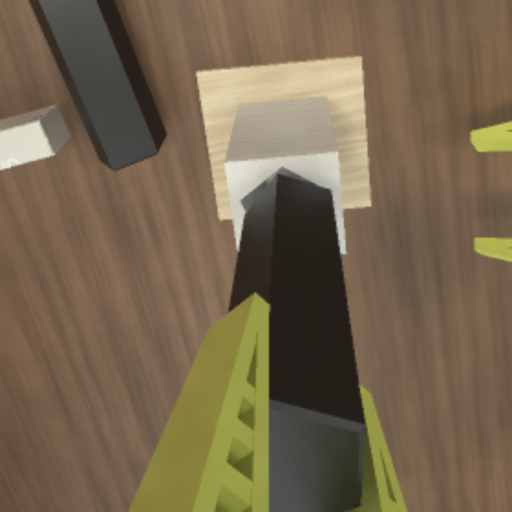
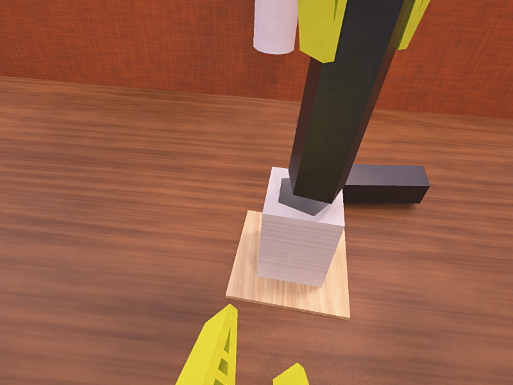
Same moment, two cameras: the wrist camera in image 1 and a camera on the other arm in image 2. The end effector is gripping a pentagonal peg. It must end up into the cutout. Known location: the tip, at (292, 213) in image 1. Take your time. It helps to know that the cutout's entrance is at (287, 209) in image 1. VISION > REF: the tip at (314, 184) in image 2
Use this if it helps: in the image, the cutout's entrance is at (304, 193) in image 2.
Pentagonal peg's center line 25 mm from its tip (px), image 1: (292, 254)
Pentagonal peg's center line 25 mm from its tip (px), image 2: (325, 145)
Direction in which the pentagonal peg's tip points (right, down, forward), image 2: [-0.08, 0.73, 0.68]
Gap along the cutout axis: 9.7 mm
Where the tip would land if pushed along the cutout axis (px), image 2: (311, 197)
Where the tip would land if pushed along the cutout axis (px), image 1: (292, 199)
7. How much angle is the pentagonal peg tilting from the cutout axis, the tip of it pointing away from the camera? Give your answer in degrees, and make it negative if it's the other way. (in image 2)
-1
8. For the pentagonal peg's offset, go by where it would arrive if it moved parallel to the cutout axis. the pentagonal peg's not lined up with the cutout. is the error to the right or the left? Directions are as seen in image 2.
to the right
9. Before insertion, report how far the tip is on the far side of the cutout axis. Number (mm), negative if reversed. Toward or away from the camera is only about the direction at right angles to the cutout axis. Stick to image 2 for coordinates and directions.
-1.8
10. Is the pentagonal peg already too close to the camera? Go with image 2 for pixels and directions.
Yes
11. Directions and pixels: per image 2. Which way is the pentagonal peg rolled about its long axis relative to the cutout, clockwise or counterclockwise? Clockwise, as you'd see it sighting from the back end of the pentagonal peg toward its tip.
Counterclockwise
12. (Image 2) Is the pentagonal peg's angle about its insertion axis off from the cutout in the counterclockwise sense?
Yes.
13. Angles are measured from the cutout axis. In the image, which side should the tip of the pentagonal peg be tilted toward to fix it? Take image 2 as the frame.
Right
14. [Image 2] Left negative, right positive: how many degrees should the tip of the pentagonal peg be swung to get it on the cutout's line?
2°
